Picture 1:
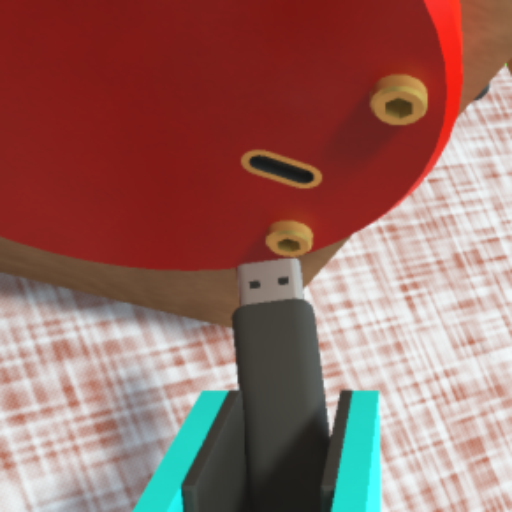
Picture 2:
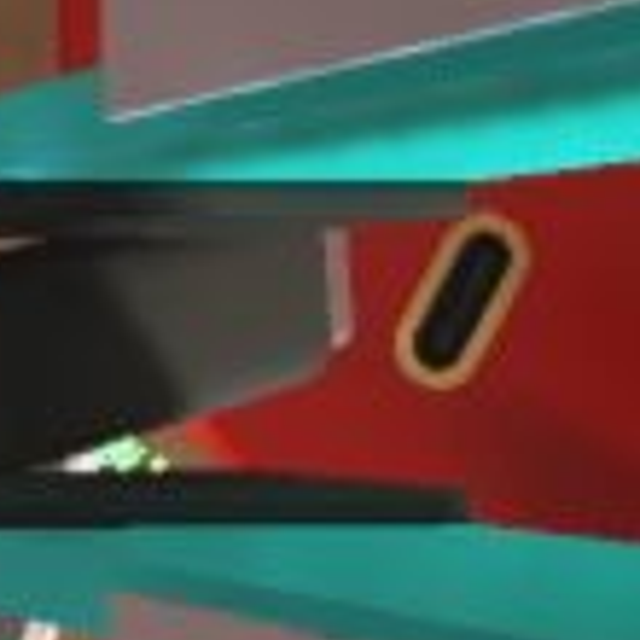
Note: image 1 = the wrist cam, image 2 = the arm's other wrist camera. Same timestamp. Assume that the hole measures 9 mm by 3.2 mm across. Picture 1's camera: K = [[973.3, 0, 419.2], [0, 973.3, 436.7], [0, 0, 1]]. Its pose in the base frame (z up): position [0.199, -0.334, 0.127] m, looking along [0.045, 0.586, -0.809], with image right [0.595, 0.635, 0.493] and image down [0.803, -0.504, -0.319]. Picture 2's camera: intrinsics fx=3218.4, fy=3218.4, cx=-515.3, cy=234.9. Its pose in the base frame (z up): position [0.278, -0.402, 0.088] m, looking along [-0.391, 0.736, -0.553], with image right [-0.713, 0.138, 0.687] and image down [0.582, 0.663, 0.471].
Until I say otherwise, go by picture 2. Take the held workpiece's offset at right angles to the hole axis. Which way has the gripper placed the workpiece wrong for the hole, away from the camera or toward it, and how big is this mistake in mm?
Away from the camera, 2.7 mm.

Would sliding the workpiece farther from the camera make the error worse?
Yes

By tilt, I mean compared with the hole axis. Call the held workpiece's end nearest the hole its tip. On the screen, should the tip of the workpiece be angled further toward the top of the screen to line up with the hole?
No

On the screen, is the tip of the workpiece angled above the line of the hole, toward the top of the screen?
Yes

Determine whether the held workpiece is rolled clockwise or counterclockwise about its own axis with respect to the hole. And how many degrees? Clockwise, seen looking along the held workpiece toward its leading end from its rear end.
Counterclockwise, 30°

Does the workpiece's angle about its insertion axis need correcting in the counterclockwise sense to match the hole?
No.

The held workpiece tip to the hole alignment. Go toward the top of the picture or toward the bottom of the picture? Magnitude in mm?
Down, 1.4 mm

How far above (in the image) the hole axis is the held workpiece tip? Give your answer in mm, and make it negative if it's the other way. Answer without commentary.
1.4

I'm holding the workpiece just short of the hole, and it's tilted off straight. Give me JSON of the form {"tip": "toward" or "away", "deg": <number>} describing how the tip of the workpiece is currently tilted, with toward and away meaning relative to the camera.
{"tip": "toward", "deg": 4}
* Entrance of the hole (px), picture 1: [282, 169]
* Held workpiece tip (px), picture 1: [267, 264]
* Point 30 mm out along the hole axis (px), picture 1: [269, 375]
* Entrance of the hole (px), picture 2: [461, 301]
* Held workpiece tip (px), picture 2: [329, 272]
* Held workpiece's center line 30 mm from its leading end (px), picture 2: [44, 350]
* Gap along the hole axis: 12.9 mm
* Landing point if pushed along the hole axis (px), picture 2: [418, 276]
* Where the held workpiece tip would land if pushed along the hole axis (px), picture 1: [273, 181]

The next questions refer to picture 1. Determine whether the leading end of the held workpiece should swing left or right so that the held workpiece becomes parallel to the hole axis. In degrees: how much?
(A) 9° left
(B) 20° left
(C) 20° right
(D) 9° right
D

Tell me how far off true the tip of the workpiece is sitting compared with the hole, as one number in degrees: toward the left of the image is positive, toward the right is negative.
9°
